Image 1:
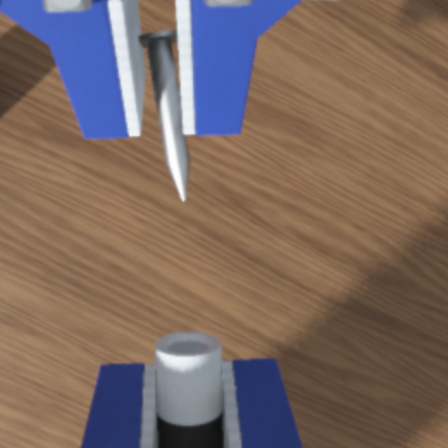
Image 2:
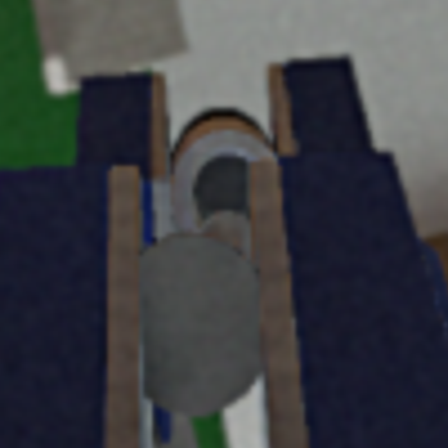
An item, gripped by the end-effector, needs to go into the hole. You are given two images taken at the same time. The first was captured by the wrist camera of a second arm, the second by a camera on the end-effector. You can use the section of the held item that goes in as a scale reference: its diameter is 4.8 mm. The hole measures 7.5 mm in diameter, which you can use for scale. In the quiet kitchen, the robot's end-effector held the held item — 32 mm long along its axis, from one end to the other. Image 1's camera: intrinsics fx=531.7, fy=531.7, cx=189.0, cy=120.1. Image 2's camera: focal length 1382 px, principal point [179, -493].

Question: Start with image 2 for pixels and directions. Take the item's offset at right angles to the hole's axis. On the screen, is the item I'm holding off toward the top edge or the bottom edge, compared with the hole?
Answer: top
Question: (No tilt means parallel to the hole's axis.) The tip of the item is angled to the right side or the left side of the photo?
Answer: It is angled to the right side.
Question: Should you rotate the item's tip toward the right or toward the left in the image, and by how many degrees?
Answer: Toward the left, 7°
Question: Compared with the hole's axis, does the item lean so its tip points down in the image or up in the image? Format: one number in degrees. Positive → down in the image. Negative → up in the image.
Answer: -1
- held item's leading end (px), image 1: [183, 200]
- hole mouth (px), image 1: [187, 343]
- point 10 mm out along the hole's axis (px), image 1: [186, 288]
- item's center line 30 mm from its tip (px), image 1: [159, 45]
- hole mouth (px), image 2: [228, 194]
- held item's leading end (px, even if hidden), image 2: [236, 224]
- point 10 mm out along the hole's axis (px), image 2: [231, 211]
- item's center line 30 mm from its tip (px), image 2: [194, 317]
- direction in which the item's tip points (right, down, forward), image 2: [0.13, 0.29, 0.95]
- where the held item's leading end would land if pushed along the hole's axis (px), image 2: [227, 177]
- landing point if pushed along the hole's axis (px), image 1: [188, 340]
